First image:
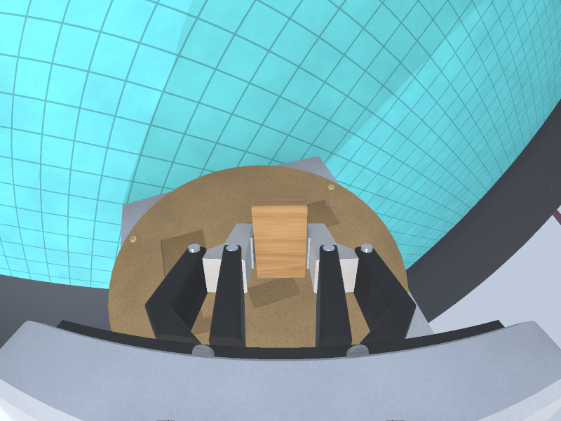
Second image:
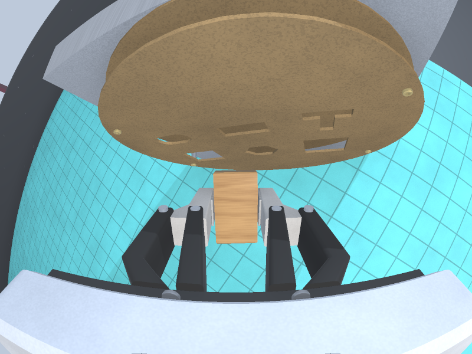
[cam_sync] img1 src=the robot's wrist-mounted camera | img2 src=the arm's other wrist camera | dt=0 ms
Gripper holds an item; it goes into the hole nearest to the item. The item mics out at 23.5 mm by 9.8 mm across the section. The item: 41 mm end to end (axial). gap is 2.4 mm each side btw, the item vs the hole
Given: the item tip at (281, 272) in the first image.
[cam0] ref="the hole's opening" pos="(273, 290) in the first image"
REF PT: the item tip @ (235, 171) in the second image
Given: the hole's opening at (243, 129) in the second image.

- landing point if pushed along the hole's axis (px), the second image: (235, 129)
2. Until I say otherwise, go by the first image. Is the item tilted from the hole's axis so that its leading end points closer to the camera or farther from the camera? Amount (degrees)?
closer, 19°
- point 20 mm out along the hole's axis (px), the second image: (243, 163)
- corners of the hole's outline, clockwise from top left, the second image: (215, 128), (264, 122), (269, 131), (225, 136)
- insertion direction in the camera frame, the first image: [0.00, 0.66, 0.75]
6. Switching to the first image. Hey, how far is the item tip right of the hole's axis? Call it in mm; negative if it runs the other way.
4.5
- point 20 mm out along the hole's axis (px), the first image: (272, 275)
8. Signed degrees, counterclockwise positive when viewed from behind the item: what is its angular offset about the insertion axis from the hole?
-20
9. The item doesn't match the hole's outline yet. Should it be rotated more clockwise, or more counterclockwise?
It should be rotated more counterclockwise.
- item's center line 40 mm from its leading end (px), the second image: (236, 238)
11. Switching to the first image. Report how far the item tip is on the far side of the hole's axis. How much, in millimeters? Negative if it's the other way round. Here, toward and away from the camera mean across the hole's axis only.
-0.7
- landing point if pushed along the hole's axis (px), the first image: (281, 291)
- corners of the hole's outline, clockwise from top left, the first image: (246, 287), (291, 273), (300, 293), (254, 308)
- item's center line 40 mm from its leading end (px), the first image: (279, 203)
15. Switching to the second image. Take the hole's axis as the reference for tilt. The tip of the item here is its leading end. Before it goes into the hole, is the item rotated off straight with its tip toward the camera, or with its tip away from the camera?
It's rotated with its tip toward the camera.
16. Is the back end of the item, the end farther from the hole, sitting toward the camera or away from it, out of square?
Away from it
